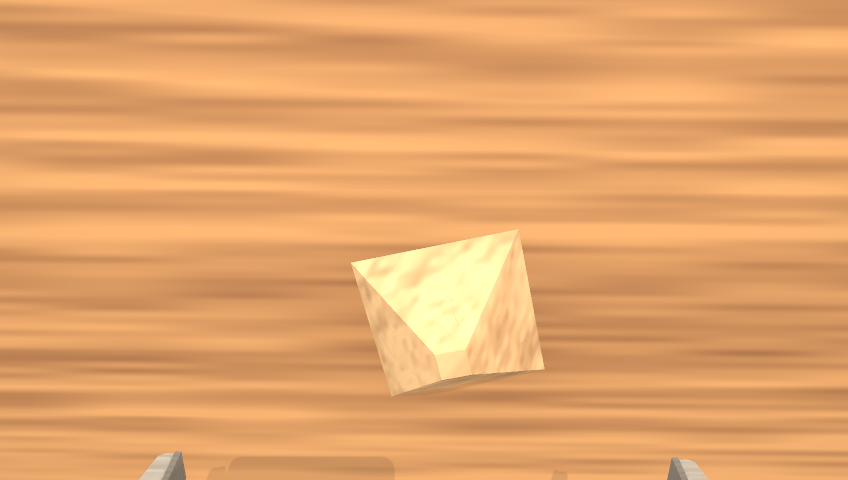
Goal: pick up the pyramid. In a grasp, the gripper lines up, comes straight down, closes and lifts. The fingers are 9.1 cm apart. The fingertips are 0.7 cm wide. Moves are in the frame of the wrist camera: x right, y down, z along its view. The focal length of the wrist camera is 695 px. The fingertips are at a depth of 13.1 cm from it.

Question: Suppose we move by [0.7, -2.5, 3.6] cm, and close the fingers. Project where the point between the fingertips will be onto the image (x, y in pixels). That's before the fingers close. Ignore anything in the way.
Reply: [456, 314]

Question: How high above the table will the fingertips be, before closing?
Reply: 0.9 cm

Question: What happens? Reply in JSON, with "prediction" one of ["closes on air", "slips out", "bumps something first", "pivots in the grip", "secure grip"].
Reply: {"prediction": "slips out"}
